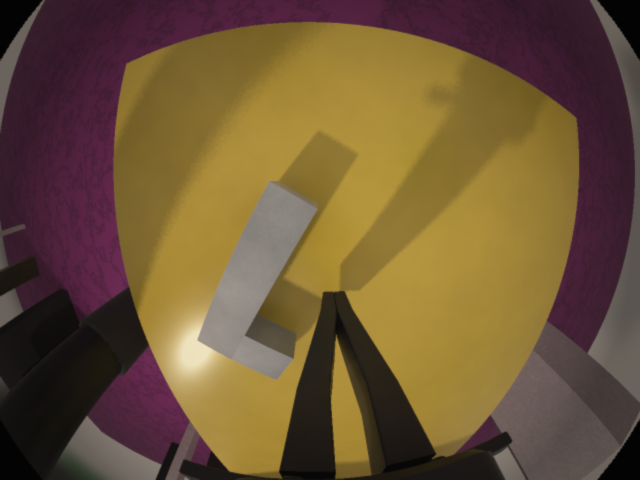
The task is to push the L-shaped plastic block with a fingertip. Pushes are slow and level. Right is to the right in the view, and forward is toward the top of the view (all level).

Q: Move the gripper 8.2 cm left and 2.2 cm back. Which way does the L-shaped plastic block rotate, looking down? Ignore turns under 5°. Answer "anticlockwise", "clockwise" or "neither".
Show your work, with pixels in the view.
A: The push goes from (333, 305) to (226, 326).
In the view, it goes mostly left.
The center of mass is at (253, 296).
The push's line passes below the center of mass.
Pushing left, below the center of mass, turns it clockwise.
Answer: clockwise

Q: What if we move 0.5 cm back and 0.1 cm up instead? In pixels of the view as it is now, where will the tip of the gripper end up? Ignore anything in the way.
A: (333, 311)
